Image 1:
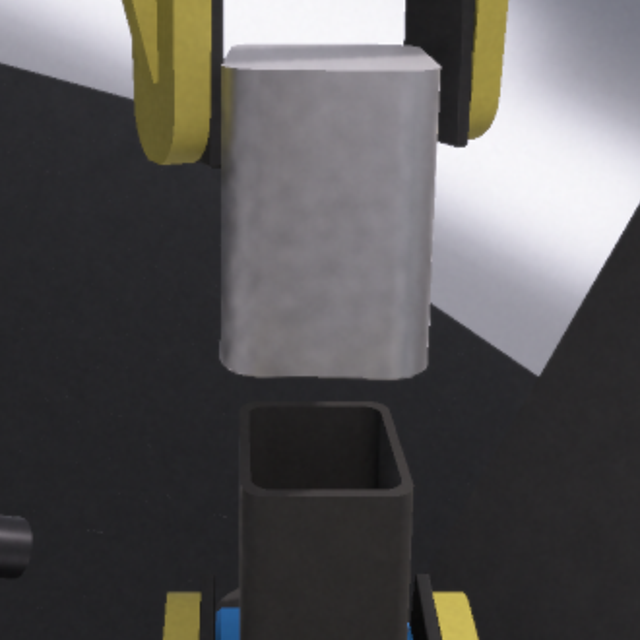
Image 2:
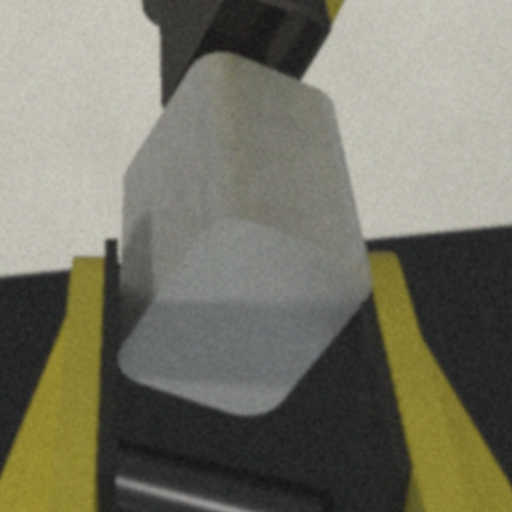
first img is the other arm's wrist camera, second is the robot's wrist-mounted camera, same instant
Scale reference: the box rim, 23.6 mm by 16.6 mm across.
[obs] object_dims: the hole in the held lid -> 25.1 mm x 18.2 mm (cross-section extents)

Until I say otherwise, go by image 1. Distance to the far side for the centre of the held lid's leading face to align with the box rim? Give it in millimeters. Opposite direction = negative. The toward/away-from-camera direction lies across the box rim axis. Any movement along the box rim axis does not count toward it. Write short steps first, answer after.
Image 1: leading end at [321, 333], box rim at [320, 444]
Image 2: leading end at [226, 145], box rim at [244, 65]
Let g be the gap along the axis, d the offset away from image 1's camera, and s the offset to the right in image 1
s ≈ -0.1 mm
In image 1 it looks 11.6 mm out along the axis: 0.91 g + 0.41 d = 11.6
In image 2 it looks -3.7 mm across the axis (right is positive): -0.59 d - 0.81 s = -3.7
Solving: g = 9.9 mm, d = 6.4 mm
=> -6.4
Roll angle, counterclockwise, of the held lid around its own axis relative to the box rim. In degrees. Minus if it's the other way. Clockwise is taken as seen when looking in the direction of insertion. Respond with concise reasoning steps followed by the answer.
Across its leading end, its midline runs from [225, 331] to [417, 335]
Matched to the box rim, that would run from [225, 333] to [417, 334]
So it's rolled about 3° clockwise
=> -3
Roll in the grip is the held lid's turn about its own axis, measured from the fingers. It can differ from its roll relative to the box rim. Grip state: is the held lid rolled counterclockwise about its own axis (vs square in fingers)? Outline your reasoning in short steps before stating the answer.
Across its leading end, its midline runs from [225, 331] to [417, 335]
Square in the fingers, that would run from [234, 346] to [403, 321]
So it's rolled about 27° clockwise
=> No
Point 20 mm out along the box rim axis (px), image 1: [323, 258]
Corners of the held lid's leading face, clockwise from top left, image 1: [232, 294], [406, 297], [431, 382], [217, 377]
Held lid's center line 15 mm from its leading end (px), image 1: [324, 196]
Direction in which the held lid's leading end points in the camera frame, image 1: [0.00, 0.97, 0.24]
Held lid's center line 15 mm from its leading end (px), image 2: [233, 227]
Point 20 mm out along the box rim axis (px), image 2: [257, 163]
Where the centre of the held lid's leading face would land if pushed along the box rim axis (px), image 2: [222, 99]
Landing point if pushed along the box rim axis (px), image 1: [319, 419]
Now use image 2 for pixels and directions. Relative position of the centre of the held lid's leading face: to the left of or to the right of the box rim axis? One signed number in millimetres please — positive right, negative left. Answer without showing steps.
-3.6
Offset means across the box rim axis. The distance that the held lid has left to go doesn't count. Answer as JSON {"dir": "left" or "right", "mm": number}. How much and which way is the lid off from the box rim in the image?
{"dir": "left", "mm": 3.6}
